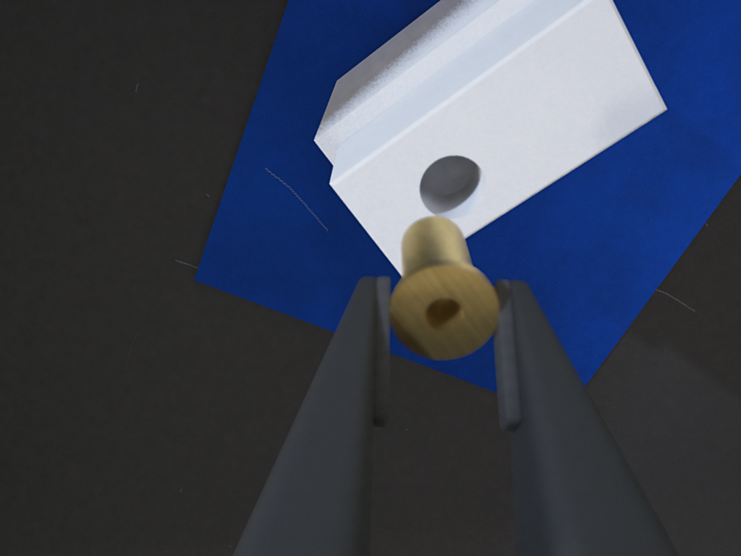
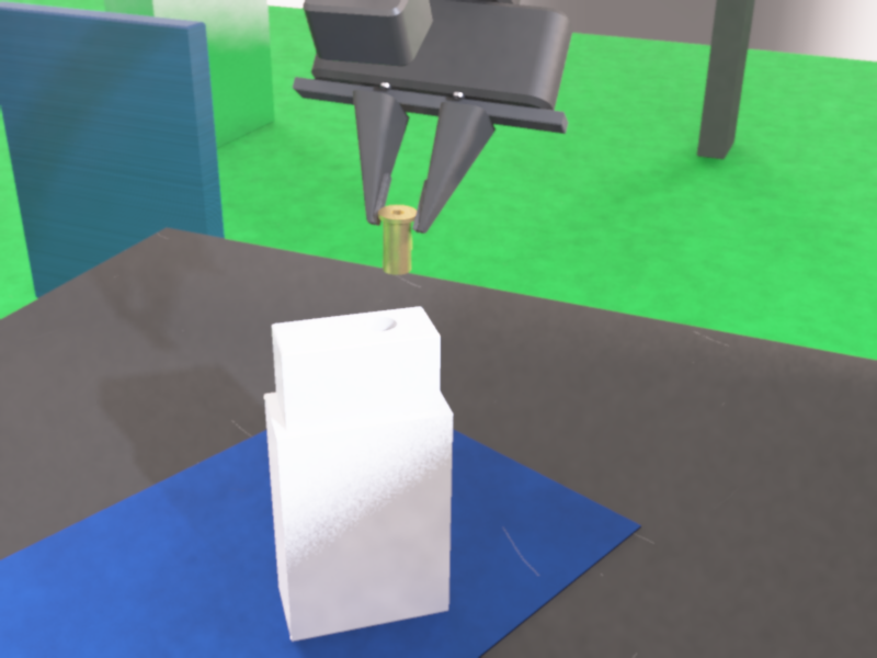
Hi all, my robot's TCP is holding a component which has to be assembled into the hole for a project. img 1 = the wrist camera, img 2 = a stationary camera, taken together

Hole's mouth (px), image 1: (452, 187)
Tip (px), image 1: (432, 245)
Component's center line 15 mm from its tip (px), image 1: (438, 280)
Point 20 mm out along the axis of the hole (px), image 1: (464, 218)
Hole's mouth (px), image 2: (380, 323)
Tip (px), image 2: (396, 268)
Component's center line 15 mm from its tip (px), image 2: (397, 237)
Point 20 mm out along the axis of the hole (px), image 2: (380, 284)
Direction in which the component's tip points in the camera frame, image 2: [-0.03, 0.89, 0.46]
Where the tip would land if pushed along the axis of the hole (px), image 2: (397, 323)
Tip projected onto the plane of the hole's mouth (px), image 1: (422, 200)

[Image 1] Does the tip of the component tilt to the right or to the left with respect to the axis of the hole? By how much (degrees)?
Right, 1.3°

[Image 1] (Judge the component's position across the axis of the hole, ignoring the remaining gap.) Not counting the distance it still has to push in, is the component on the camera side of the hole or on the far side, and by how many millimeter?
On the far side, 0.7 mm.

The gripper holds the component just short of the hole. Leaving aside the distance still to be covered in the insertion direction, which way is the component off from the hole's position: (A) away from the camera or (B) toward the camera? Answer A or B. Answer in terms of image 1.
A

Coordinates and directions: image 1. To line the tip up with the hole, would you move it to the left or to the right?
Right
